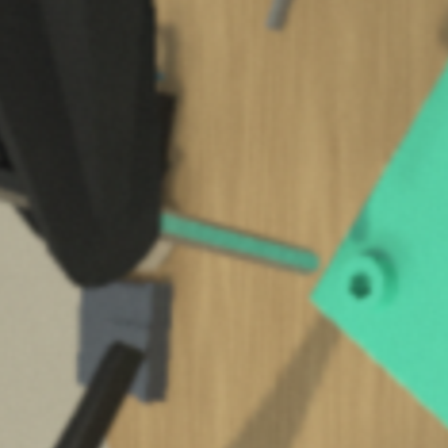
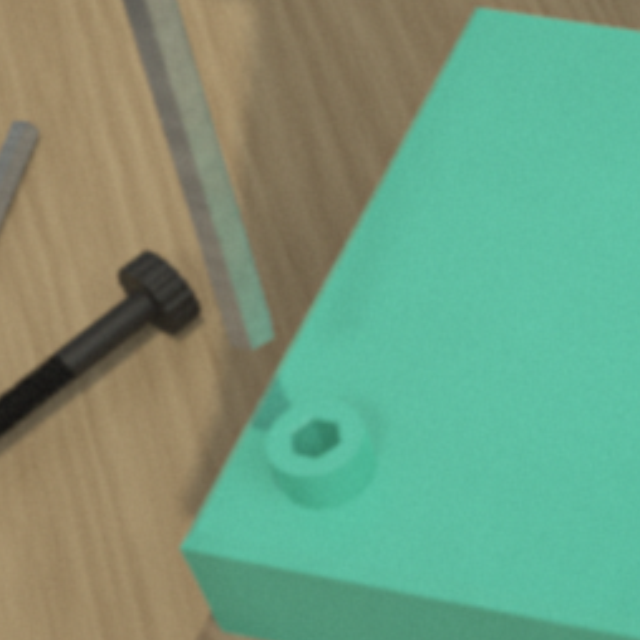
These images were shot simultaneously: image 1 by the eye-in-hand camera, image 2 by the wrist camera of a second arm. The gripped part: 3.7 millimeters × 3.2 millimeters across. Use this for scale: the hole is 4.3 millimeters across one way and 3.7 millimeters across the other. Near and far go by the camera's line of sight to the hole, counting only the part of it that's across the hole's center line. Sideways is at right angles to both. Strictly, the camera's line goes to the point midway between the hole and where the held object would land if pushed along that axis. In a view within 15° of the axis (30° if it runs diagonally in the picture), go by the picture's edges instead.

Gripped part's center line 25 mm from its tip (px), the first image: (206, 235)
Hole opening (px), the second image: (315, 437)
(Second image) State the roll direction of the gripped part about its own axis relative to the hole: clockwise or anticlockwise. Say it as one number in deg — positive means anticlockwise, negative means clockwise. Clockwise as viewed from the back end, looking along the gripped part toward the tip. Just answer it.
-1
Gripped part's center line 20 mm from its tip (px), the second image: (189, 129)
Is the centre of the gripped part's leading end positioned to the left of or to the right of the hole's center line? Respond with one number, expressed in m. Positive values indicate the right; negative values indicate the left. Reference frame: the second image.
-0.0015
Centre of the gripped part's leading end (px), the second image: (252, 336)
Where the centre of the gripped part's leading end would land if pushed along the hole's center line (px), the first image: (350, 264)
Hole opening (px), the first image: (360, 284)
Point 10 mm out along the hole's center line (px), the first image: (321, 284)
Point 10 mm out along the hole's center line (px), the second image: (283, 357)
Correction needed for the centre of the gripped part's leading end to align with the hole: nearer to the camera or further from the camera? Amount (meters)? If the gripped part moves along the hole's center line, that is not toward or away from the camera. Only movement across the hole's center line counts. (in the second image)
Nearer, 0.0029 m
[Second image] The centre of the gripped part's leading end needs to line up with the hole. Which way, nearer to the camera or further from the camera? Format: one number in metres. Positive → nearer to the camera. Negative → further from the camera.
+0.0029
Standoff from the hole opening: 0.0103 m
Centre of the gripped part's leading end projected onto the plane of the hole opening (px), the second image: (286, 418)
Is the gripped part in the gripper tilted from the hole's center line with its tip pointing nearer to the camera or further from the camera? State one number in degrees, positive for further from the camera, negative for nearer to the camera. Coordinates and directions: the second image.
-6
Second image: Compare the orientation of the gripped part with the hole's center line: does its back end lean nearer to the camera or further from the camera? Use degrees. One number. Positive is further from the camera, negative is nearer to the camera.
+6
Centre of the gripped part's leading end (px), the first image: (310, 263)
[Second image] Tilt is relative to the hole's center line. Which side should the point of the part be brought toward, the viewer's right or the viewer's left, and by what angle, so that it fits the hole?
The viewer's right, 4°
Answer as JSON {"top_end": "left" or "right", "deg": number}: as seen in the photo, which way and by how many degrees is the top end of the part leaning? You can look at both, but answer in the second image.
{"top_end": "right", "deg": 4}
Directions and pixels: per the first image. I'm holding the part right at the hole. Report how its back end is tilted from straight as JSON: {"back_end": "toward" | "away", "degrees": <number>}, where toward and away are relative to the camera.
{"back_end": "toward", "degrees": 3}
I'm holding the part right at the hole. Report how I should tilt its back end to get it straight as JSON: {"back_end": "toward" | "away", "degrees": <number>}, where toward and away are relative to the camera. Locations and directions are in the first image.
{"back_end": "away", "degrees": 3}
